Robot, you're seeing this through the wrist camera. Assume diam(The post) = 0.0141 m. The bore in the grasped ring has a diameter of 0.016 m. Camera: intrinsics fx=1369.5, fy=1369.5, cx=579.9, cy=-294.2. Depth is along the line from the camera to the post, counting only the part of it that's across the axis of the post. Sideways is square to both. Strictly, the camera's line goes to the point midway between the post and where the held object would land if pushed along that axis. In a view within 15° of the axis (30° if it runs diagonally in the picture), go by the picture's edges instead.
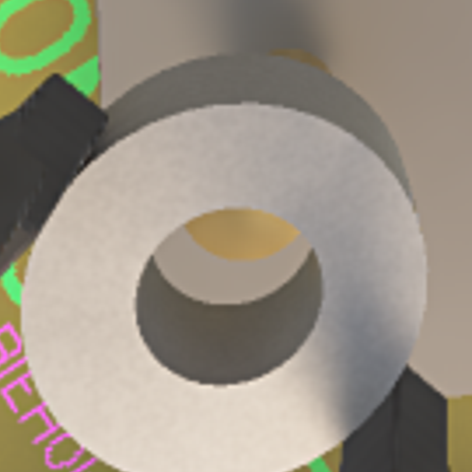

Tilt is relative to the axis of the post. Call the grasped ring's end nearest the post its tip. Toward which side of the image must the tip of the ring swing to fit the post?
Right
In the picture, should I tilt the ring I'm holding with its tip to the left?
No
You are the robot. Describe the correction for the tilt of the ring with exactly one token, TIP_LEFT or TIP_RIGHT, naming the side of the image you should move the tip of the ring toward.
TIP_RIGHT
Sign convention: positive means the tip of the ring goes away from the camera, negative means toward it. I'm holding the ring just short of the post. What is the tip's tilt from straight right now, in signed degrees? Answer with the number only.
-5
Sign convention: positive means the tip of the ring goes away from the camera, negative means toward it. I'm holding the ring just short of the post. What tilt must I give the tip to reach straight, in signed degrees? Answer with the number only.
5
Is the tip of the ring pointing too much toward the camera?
Yes
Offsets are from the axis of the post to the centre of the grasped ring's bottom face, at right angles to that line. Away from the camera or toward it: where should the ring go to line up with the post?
Toward it
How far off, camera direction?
0.8 mm too far from the camera.
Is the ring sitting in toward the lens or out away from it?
out
